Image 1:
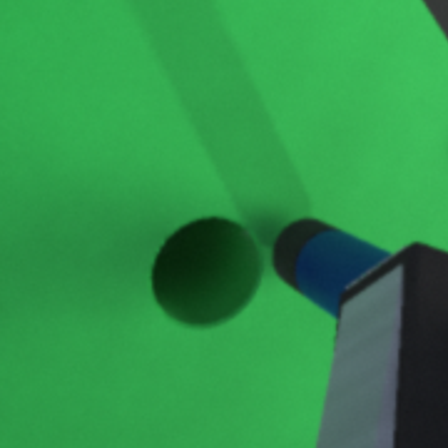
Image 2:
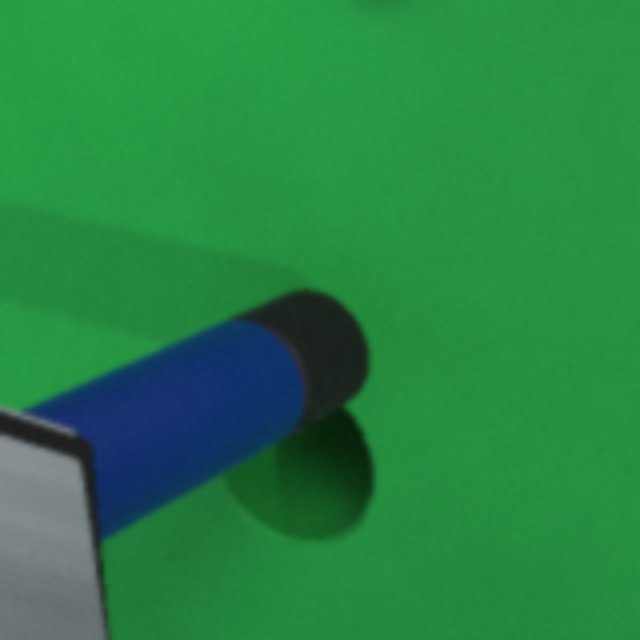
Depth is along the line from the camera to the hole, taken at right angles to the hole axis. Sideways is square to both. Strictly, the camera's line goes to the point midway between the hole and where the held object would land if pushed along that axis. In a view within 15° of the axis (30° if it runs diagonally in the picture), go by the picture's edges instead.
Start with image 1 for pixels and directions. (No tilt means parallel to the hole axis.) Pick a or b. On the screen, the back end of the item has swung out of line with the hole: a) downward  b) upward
b

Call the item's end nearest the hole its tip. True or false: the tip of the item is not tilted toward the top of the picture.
True

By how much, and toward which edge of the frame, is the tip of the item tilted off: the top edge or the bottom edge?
5° toward the bottom edge

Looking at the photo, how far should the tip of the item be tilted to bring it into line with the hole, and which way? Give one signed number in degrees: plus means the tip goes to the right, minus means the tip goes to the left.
-2°

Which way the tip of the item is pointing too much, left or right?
It points too much to the right.

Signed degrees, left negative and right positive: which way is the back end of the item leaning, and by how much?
-2°

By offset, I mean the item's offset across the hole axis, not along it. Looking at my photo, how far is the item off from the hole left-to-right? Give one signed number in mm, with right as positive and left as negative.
+14 mm

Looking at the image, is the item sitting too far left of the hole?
No

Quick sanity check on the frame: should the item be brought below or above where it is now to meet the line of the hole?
Below

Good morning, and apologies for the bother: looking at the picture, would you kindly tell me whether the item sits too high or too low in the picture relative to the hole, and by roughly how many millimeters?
Too high, by 2 mm

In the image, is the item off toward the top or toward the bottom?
Top
